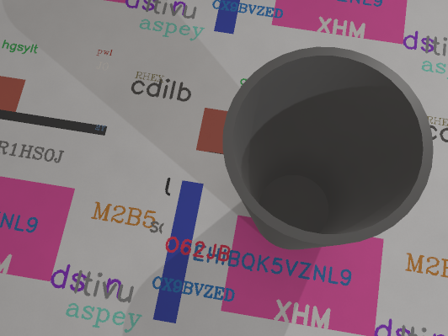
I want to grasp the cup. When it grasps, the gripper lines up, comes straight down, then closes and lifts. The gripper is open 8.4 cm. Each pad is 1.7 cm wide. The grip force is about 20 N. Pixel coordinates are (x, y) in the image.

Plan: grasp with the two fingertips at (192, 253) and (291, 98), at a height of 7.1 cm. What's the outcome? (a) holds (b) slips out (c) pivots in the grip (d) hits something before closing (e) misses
d
